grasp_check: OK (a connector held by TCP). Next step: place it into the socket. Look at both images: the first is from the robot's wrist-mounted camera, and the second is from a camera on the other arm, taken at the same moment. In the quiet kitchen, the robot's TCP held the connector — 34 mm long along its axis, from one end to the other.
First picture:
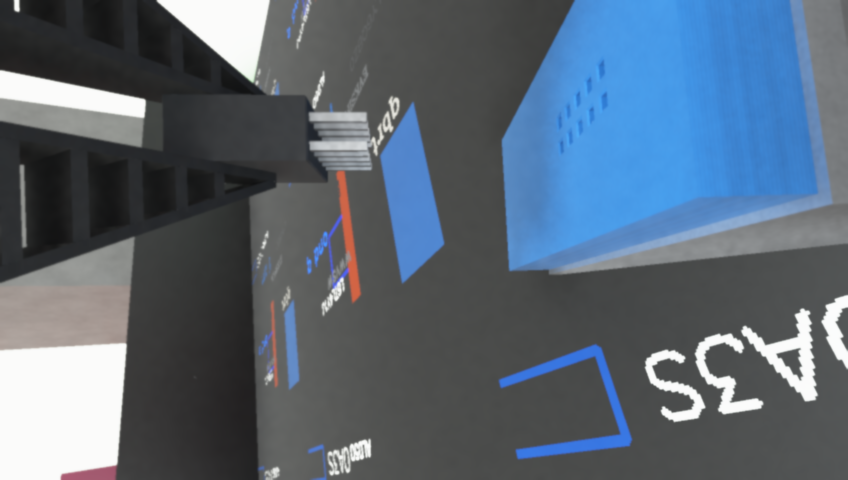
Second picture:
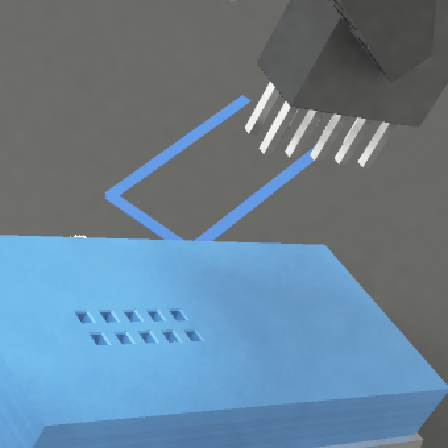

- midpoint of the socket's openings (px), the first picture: (578, 112)
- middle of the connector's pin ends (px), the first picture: (369, 145)
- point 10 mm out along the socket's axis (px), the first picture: (521, 114)
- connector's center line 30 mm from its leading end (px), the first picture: (215, 145)
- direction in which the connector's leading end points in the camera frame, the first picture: [1.00, -0.02, 0.07]
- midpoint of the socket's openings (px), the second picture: (140, 326)
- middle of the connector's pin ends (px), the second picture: (308, 148)
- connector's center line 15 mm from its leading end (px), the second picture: (354, 70)
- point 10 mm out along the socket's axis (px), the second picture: (168, 280)
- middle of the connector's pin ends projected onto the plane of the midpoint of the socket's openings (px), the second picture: (198, 323)
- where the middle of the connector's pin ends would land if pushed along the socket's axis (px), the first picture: (555, 140)

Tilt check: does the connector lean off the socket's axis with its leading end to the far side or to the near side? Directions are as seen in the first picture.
far side

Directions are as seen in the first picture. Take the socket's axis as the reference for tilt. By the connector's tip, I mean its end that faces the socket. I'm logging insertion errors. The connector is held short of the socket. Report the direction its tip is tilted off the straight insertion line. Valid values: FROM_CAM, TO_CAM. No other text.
FROM_CAM

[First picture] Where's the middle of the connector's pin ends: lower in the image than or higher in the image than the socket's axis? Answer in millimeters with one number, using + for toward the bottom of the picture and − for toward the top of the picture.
4.9

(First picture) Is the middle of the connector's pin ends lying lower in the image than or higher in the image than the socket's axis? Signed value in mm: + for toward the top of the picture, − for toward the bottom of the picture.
-4.9

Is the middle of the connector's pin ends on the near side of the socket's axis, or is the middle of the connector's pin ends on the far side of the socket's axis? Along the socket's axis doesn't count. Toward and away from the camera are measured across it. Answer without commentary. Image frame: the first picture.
far side

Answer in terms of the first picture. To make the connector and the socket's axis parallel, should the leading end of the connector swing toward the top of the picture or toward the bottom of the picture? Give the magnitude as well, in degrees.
up, 1°

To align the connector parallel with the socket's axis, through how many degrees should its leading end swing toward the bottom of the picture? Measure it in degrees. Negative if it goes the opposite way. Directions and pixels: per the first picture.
-1

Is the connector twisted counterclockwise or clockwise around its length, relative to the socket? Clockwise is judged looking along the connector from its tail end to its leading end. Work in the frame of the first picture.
clockwise
